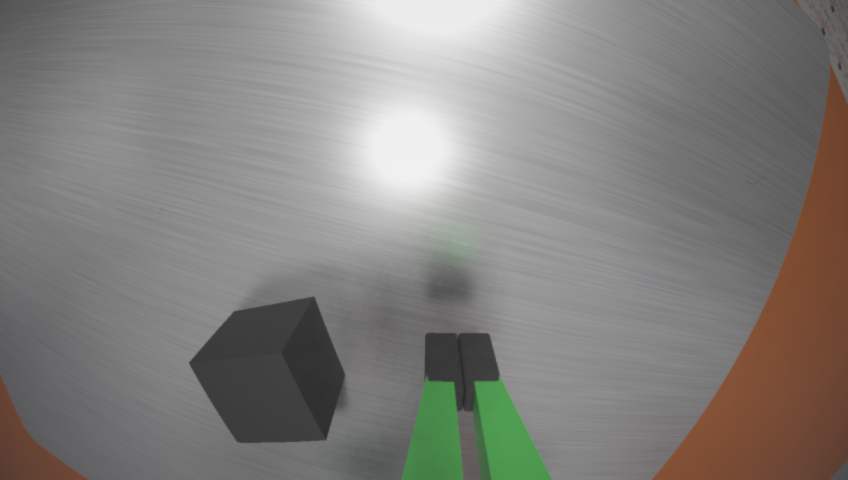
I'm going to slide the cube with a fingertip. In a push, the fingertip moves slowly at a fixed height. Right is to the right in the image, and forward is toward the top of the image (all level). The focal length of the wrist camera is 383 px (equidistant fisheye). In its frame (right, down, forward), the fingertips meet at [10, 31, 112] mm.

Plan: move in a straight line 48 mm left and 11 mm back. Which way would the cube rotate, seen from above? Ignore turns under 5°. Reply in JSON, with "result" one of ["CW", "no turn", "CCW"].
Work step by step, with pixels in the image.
The push goes from [457, 343] to [306, 366].
In the image, it goes mostly left.
The center of mass is at [273, 371].
The push's line passes through the center of mass.
Pushing left, through the center of mass, slides it with almost no turn.
Answer: {"result": "no turn"}

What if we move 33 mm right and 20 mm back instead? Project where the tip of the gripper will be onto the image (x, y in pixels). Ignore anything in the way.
[551, 387]

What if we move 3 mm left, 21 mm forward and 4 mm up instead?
[450, 286]
